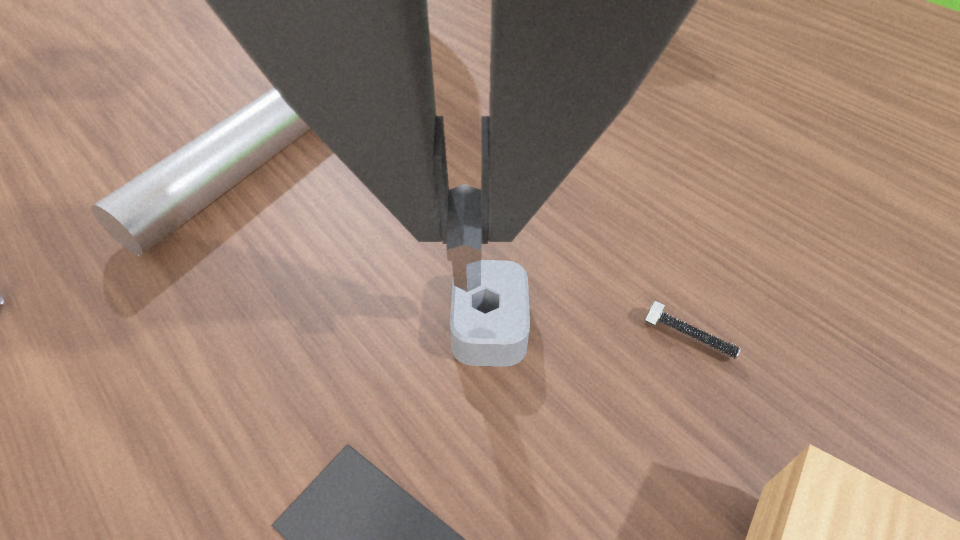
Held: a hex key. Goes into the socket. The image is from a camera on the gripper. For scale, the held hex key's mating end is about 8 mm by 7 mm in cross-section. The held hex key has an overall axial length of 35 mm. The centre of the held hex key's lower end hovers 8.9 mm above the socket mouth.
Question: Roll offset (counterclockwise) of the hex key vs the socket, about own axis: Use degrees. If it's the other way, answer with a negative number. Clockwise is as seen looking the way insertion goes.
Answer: 1.1
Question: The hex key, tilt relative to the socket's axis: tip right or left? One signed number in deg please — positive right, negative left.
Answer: 0.5
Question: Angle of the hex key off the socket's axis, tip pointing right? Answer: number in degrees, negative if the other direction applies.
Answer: 0.5
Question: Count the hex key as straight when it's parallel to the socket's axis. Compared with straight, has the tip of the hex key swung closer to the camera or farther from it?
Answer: farther
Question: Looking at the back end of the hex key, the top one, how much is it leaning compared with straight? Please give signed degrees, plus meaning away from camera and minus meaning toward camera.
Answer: -11.8°
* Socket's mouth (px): x=485, y=300
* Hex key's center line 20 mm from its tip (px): x=465, y=238
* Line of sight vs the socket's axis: 37.5 deg
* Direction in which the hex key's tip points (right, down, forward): [0.00, 0.48, 0.88]
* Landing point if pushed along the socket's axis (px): x=467, y=300
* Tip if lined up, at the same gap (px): x=485, y=279
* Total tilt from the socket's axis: 11.8 deg
